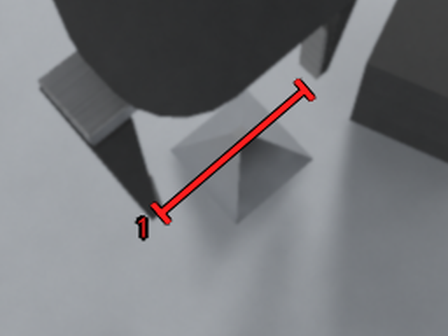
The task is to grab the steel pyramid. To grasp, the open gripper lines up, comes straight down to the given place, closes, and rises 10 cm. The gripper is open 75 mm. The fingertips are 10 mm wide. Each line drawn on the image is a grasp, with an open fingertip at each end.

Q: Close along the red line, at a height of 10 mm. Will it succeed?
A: No.
